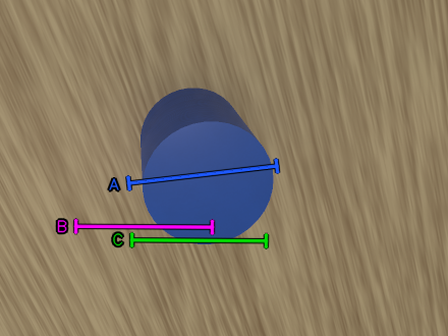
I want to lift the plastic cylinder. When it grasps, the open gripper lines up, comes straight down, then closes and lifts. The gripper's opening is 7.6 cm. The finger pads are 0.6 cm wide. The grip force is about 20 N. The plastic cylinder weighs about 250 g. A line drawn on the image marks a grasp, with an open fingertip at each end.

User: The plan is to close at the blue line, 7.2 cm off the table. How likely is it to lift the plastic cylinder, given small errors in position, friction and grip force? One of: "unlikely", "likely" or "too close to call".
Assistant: likely
